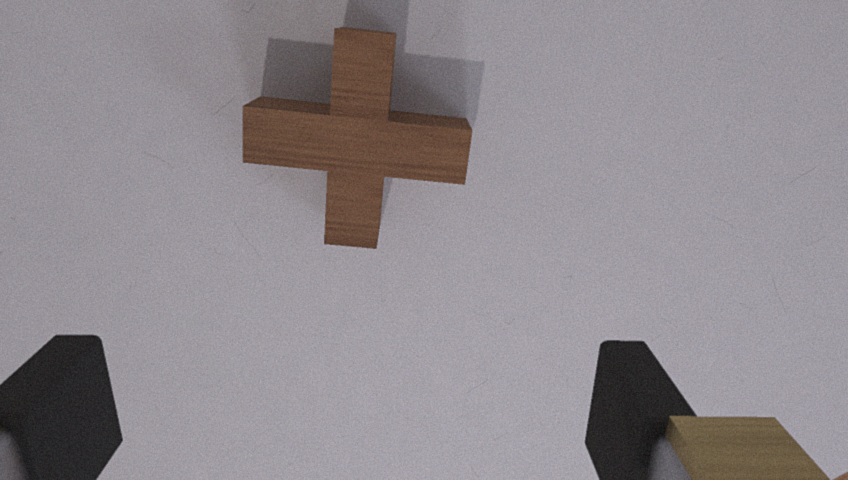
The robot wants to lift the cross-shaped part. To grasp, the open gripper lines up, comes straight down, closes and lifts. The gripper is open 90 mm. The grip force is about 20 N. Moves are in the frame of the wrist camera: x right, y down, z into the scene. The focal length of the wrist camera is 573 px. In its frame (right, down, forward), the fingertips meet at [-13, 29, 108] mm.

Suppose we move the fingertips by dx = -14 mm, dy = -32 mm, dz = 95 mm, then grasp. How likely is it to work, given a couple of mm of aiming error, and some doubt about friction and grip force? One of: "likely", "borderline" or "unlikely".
borderline

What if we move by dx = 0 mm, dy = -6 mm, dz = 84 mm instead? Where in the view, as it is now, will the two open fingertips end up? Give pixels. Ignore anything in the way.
[250, 305] and [518, 308]

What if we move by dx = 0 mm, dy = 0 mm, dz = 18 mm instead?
[158, 368] and [567, 372]

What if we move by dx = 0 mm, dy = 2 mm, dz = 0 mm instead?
[114, 403] and [591, 407]

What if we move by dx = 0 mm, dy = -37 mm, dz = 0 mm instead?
[114, 194] and [591, 202]
